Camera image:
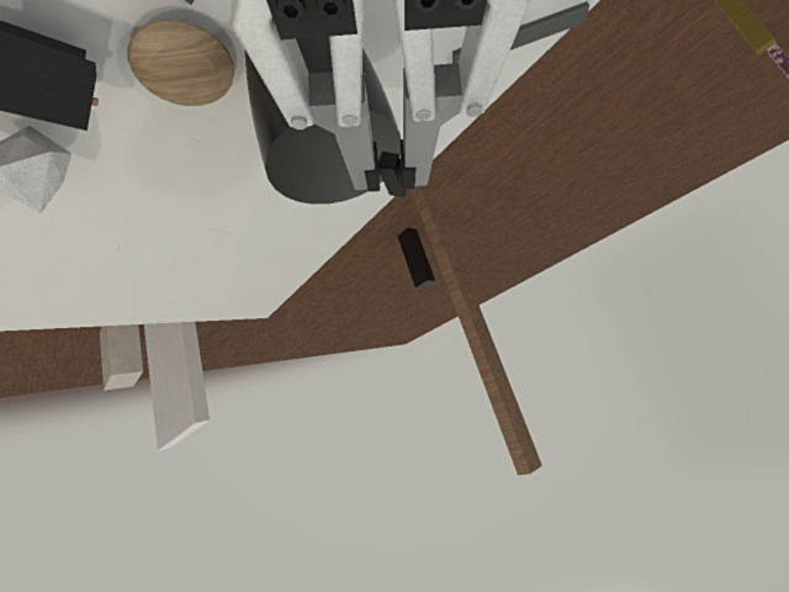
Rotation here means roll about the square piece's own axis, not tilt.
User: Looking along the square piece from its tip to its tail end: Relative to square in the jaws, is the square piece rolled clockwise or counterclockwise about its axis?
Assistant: counterclockwise
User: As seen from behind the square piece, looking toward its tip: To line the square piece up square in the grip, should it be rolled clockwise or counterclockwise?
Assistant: counterclockwise
